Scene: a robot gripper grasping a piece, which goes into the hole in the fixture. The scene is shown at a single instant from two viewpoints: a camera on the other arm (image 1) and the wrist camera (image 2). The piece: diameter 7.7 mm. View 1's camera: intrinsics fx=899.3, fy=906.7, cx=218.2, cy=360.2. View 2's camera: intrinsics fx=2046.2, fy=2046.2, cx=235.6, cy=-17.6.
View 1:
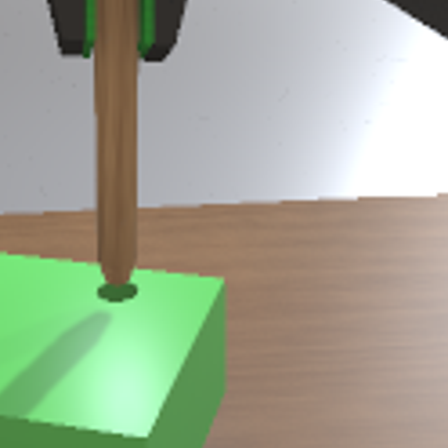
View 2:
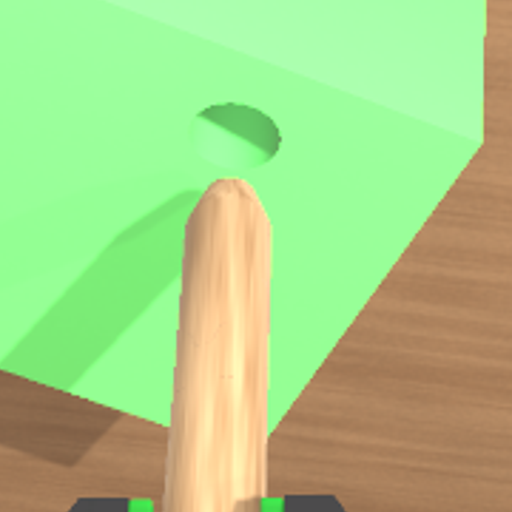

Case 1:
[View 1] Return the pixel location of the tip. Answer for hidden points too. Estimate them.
(117, 280)
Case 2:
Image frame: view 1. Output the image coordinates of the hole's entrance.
(117, 291)
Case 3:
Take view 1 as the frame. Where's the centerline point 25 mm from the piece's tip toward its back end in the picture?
(116, 153)
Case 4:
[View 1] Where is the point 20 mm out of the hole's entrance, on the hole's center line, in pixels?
(109, 199)
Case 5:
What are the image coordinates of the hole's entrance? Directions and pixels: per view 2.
(234, 136)
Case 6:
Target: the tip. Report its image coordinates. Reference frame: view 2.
(230, 197)
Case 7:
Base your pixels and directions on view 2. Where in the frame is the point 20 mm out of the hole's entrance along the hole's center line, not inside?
(209, 305)
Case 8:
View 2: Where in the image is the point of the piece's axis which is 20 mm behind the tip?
(222, 356)
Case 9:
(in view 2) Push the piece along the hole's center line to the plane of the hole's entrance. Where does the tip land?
(235, 162)
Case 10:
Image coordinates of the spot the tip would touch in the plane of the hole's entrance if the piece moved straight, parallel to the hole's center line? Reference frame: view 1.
(118, 299)
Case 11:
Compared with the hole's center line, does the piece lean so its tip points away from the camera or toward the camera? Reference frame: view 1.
Toward
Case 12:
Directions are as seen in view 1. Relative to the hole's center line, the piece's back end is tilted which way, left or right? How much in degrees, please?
4° right
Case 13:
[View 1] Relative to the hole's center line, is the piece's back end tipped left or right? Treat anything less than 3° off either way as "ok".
Right
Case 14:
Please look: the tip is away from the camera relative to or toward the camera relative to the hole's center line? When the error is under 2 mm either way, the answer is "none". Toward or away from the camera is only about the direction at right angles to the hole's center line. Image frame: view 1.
Toward
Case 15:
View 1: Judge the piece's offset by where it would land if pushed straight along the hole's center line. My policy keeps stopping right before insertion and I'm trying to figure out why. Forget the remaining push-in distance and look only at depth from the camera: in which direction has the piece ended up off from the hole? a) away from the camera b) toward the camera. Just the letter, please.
b
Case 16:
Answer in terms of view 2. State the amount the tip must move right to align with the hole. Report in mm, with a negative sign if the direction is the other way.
-0.4
